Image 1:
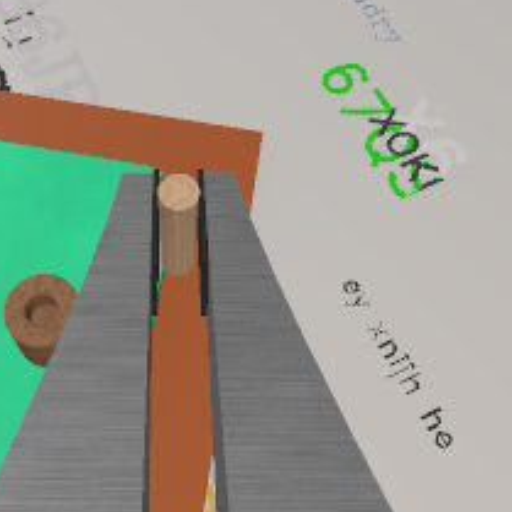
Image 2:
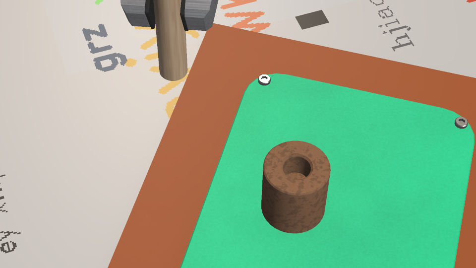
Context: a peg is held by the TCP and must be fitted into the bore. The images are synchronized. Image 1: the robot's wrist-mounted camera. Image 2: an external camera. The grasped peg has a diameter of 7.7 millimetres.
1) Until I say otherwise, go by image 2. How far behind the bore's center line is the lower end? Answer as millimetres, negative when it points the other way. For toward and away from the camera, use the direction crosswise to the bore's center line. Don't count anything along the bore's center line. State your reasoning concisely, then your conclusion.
Image 2: lower end at (173, 70), bore at (296, 166)
Image 1: lower end at (177, 259), bore at (41, 309)
Let g be the gap along the axis, d the offset away from image 2's camera, and s the offset to the right in image 2
s ≈ -35.6 mm
In image 2 it looks 22.7 mm out along the axis: 0.59 g + 0.8 d + 0.08 s = 22.7
In image 1 it looks -3.0 mm out along the axis: 0.34 g - 0.87 d + 0.36 s = -3.0
Solving: g = 38.3 mm, d = 3.7 mm
=> +3.7
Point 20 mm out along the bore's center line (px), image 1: (30, 283)
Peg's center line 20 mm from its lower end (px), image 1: (178, 222)
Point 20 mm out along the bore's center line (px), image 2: (300, 125)
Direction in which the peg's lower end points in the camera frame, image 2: [-0.01, 0.61, 0.79]
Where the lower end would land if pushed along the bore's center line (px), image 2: (179, 154)
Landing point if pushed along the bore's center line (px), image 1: (176, 313)
